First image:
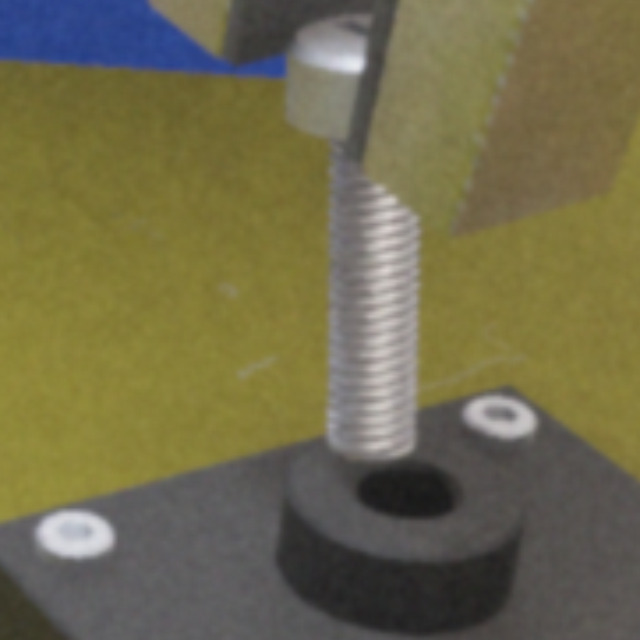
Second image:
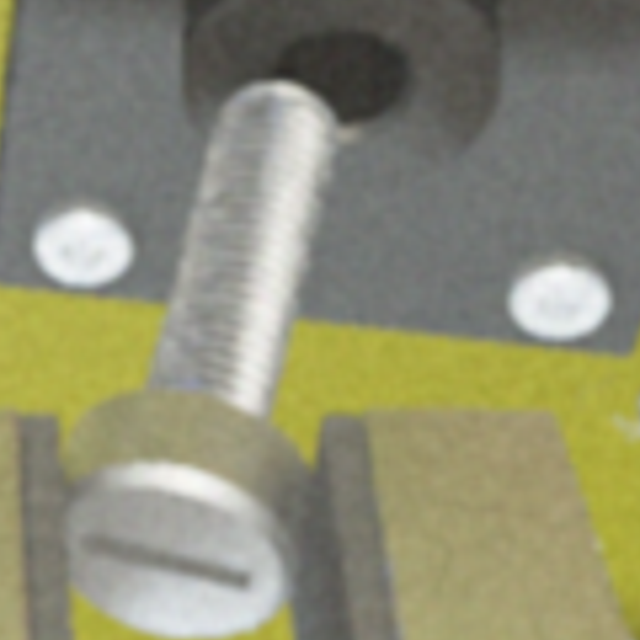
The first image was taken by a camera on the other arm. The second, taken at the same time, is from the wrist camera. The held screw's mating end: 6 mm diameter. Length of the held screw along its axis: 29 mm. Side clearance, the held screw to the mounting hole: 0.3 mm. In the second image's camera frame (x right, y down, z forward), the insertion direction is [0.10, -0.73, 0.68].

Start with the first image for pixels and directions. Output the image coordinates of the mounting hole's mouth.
(406, 488)
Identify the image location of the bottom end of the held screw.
(371, 444)
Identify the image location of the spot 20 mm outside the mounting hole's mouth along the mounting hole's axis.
(445, 230)
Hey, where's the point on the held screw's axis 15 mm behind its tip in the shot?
(374, 239)
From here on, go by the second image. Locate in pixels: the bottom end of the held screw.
(279, 125)
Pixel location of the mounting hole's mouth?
(340, 86)
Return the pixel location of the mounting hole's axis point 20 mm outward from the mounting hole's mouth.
(344, 380)
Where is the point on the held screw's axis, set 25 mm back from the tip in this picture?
(183, 494)
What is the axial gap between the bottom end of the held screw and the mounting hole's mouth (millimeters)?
2.2 mm
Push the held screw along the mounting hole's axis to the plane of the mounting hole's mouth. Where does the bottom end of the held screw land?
(279, 96)
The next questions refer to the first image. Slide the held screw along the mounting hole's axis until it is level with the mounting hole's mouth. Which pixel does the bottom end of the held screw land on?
(367, 471)
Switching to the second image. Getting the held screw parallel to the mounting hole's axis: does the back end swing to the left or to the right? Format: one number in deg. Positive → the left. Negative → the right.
-9.5
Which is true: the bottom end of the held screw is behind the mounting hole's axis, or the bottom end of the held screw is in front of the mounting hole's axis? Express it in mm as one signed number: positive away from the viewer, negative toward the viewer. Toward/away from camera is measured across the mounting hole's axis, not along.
0.6
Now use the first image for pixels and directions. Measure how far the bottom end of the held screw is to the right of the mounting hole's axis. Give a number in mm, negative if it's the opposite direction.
-2.7
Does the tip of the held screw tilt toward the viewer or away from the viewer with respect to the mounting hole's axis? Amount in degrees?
toward, 7.0°
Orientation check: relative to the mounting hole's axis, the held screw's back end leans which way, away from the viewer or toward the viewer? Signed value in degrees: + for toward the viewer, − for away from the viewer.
-7.0
